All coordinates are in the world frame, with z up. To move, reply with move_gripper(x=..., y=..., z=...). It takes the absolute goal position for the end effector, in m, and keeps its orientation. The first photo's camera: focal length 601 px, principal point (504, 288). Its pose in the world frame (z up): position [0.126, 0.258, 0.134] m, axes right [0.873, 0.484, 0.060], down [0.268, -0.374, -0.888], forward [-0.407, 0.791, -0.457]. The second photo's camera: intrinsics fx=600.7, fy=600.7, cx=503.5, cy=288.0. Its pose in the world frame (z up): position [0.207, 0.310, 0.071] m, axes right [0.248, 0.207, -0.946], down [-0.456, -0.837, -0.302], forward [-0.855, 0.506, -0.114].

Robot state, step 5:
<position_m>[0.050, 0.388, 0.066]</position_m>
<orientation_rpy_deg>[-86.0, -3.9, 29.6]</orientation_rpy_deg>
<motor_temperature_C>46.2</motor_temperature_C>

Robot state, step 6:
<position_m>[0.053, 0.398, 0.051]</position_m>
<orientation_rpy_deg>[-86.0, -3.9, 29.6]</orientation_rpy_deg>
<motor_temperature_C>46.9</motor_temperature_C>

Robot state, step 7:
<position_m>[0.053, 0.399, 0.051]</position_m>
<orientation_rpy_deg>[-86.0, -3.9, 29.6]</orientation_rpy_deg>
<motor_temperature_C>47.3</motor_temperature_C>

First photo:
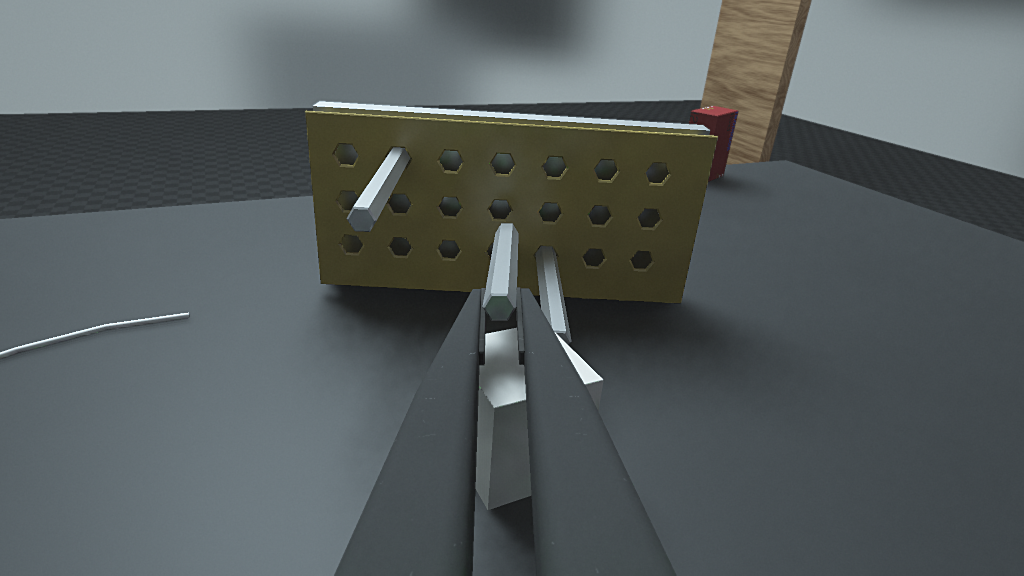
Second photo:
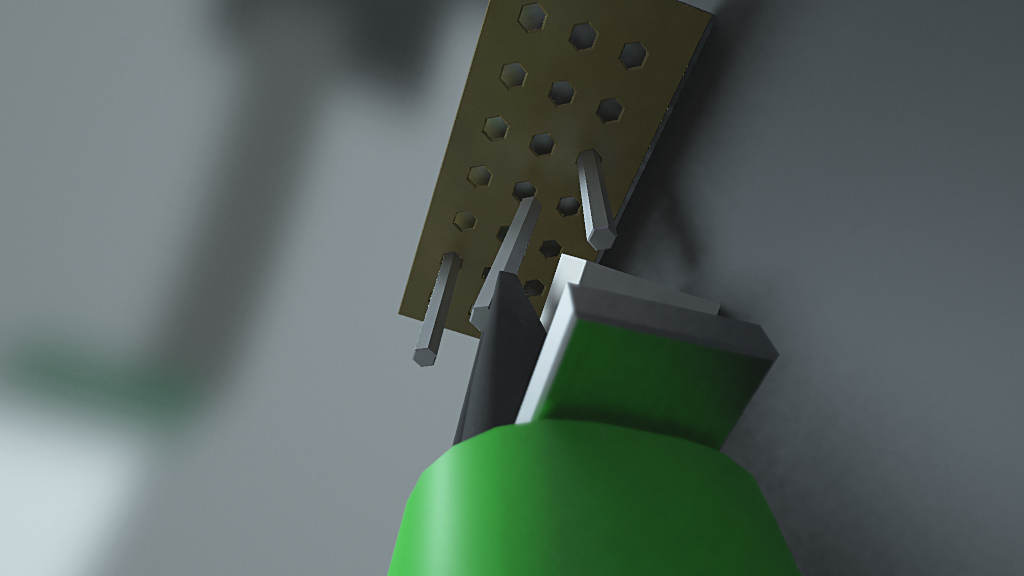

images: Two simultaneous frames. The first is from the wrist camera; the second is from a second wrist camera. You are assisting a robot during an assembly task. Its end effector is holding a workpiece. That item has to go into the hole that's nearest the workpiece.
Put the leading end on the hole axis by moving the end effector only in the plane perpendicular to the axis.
move_gripper(x=0.050, y=0.398, z=0.053)
